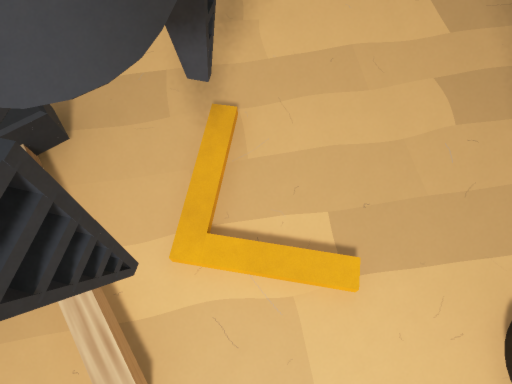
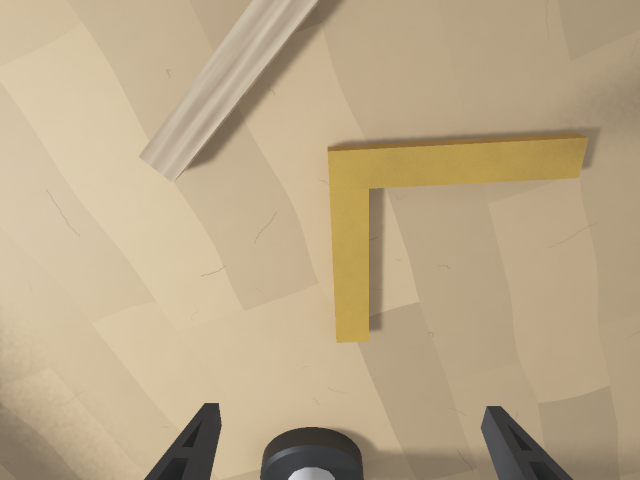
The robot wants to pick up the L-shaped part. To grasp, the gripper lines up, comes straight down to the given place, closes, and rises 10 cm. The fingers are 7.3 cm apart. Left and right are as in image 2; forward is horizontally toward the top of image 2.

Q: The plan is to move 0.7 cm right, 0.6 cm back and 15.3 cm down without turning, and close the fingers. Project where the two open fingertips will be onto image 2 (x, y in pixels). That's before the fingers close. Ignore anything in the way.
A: [286, 215] and [404, 217]

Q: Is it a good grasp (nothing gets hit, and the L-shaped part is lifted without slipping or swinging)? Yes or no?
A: Yes
